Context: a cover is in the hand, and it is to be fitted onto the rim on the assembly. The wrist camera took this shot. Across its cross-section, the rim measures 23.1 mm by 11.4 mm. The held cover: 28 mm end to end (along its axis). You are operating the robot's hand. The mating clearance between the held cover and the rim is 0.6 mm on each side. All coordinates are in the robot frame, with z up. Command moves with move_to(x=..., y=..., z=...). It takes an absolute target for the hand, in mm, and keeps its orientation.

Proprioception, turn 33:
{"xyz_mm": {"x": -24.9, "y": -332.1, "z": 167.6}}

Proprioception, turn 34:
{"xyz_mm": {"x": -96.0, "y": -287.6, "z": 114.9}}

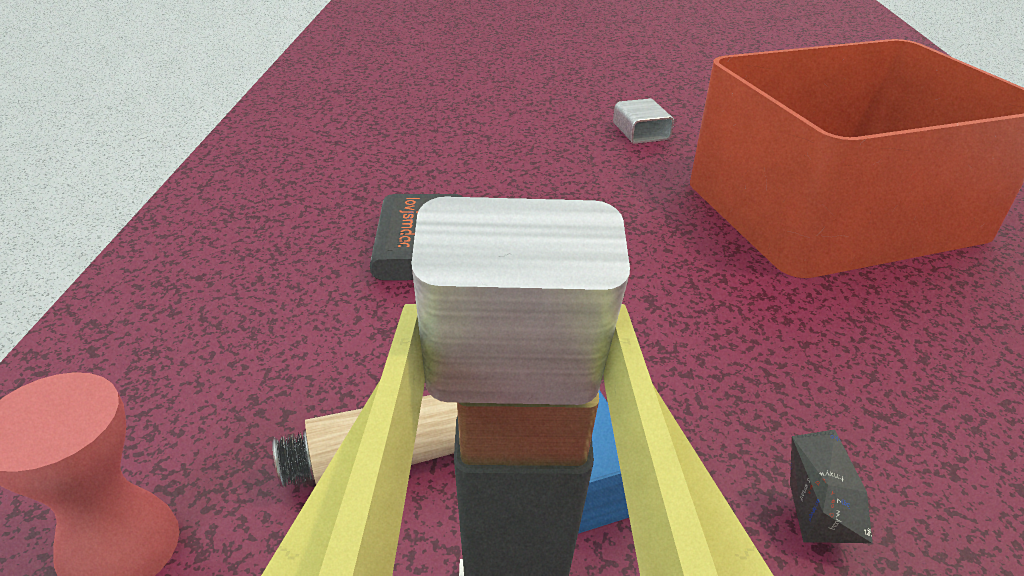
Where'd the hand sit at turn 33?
{"x": -24.9, "y": -332.1, "z": 167.6}
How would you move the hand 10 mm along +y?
move_to(x=-96.0, y=-277.6, z=114.9)
